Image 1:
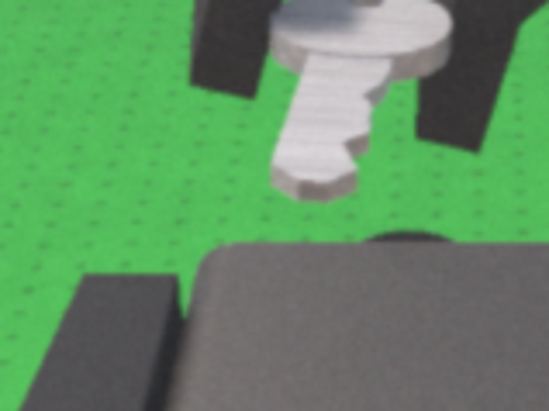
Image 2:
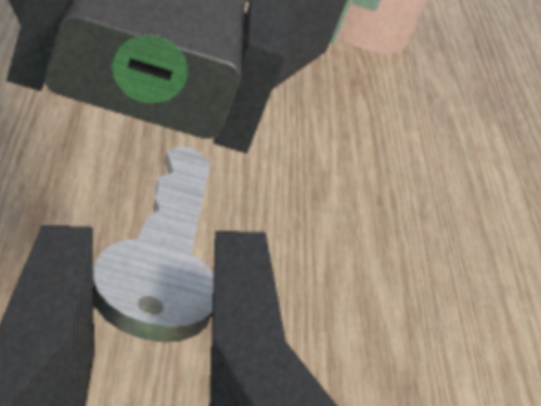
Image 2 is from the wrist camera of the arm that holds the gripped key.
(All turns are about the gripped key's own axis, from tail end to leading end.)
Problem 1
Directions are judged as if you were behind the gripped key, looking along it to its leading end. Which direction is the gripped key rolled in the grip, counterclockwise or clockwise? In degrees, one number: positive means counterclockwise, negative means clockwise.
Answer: -13
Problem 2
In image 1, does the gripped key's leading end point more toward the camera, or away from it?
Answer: Toward
